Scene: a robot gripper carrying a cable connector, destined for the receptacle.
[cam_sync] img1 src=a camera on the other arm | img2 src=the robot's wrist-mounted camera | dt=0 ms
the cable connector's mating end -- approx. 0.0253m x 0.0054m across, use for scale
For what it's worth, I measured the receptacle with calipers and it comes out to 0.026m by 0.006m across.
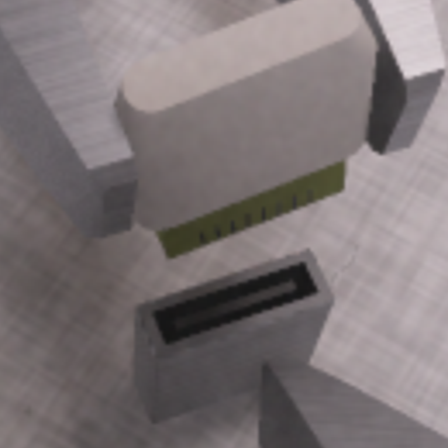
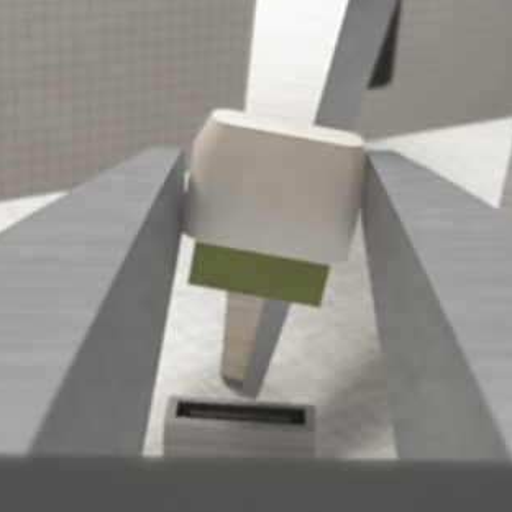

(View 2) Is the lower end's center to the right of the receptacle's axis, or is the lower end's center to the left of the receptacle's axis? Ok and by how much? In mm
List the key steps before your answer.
Lower end at (254, 289), receptacle at (241, 412)
Gap along the axis ≈ 27.5 mm
Pushed straight in, it lands at (245, 414)
Its miss has a component of 4.6 px right
Scale that way ≈ 5.01 px/mm
Offset = 4.6 / 5.01 = 0.9 mm
Answer: Right, 0.9 mm
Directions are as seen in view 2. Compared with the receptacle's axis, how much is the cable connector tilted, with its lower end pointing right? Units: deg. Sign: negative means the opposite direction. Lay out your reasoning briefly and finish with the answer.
Lower end at (254, 289)
30 mm back along its center line: (284, 144)
If it were straight, that would be at (264, 138)
The difference has a component of 20.6 px right
At about 5.62 px/mm, that's 20.6 / 5.62 = 3.7 mm
Its top leans asin(3.7 / 30) = 7° that way, so its lower end points left
Answer: -7
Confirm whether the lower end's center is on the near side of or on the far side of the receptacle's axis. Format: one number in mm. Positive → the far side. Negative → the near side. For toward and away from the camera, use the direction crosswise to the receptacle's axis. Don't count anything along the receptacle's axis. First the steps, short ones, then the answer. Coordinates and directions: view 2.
View 2: lower end at (254, 289), receptacle at (241, 412)
View 1: lower end at (248, 210), receptacle at (235, 302)
Let g be the gap along the axis, d the offset away from view 2's camera, and s the offset to the right in view 2
s ≈ 0.9 mm
In view 2 it looks 22.8 mm out along the axis: 0.84 g + 0.54 d = 22.8
In view 1 it looks 12.4 mm out along the axis: 0.45 g - 0.74 d - 0.5 s = 12.4
Solving: g = 27.5 mm, d = -0.6 mm
Answer: -0.6
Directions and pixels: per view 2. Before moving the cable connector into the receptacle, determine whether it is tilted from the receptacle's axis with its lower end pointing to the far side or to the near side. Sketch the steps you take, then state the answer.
If it were straight, the cable connector would be seen about 64° from end-on
It's seen about 61° from end-on
Its top leans 64 - 61 = 3° to the near side, so its lower end points to the far side
Answer: Far side
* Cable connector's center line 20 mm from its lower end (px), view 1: (244, 122)
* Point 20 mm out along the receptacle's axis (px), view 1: (250, 239)
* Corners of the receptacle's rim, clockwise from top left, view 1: (151, 312), (304, 261), (319, 293), (165, 345)
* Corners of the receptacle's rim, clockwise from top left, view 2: (177, 400), (305, 408), (306, 425), (174, 417)
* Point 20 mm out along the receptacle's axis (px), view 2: (247, 323)
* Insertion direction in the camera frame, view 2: [-0.07, 0.94, 0.34]
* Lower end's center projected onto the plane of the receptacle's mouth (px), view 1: (229, 301)
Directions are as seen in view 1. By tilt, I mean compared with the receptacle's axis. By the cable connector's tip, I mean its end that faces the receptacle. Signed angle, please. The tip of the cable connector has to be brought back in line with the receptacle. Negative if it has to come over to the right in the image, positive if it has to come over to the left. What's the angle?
8°
